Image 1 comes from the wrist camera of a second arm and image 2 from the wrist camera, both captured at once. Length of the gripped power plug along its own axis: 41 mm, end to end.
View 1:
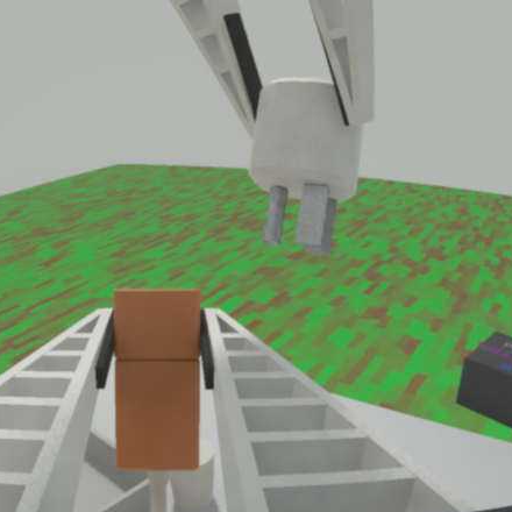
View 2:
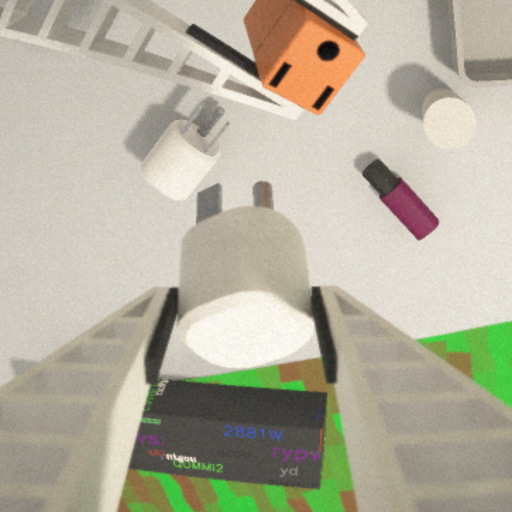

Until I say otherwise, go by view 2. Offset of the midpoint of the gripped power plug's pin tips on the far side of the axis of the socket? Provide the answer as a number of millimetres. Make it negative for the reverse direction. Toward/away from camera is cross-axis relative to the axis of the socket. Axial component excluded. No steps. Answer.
22.4

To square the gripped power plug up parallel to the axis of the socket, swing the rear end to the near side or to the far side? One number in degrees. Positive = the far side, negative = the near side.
-7

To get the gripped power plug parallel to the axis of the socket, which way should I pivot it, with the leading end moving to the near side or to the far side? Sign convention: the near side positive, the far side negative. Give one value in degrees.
-7

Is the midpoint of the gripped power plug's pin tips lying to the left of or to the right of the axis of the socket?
left

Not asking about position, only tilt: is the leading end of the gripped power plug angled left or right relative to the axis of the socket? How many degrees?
right, 7°

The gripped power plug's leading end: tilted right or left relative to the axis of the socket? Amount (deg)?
right, 7°

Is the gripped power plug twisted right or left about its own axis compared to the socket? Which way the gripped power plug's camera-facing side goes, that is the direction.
right

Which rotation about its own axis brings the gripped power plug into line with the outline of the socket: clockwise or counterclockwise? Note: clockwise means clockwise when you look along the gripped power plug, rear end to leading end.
counterclockwise
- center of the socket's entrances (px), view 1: [157, 289]
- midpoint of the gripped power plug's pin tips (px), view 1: [293, 247]
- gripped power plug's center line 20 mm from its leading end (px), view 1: [304, 171]
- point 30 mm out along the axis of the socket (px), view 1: [158, 169]
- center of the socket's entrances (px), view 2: [314, 70]
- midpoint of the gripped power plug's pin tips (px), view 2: [241, 195]
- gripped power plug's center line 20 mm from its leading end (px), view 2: [243, 259]
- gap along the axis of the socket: 10.5 mm
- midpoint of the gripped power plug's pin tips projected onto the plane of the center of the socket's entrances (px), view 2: [237, 171]
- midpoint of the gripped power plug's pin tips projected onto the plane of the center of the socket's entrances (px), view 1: [293, 289]

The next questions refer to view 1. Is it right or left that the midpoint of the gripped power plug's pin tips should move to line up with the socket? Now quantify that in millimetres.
left, 33.5 mm
